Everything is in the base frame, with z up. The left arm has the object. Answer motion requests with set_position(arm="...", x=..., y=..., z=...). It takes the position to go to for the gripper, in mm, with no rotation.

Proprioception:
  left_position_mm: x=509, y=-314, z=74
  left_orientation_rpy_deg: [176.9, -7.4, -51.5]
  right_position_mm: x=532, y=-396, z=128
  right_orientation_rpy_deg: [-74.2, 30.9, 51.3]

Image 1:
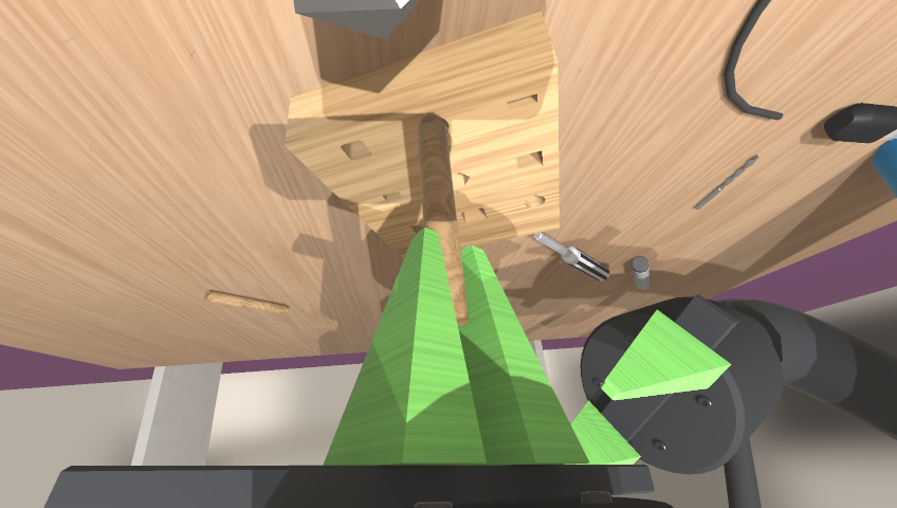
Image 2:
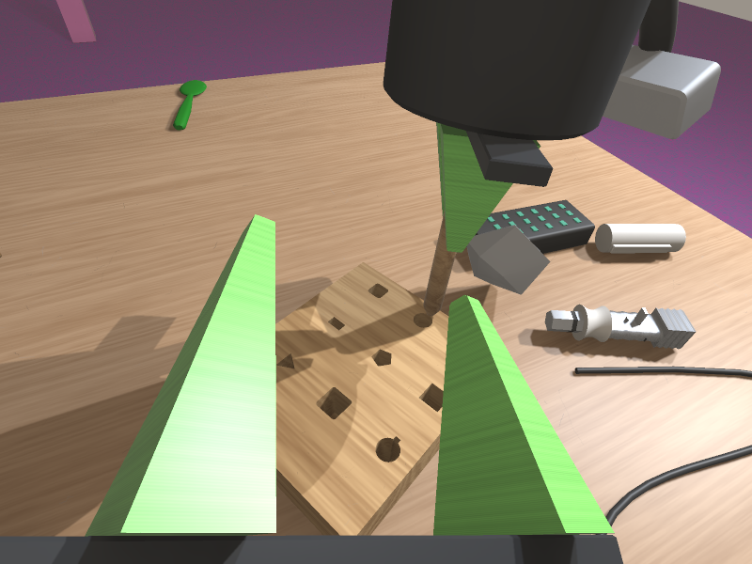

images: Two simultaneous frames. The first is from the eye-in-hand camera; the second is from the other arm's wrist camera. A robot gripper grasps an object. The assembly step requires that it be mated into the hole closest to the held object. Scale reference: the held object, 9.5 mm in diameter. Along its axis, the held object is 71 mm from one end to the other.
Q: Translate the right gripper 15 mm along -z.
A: set_position(arm="right", x=532, y=-396, z=113)
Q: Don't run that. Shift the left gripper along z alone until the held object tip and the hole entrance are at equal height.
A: set_position(arm="left", x=509, y=-314, z=73)
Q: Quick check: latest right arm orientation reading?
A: [-74.2, 30.9, 51.3]
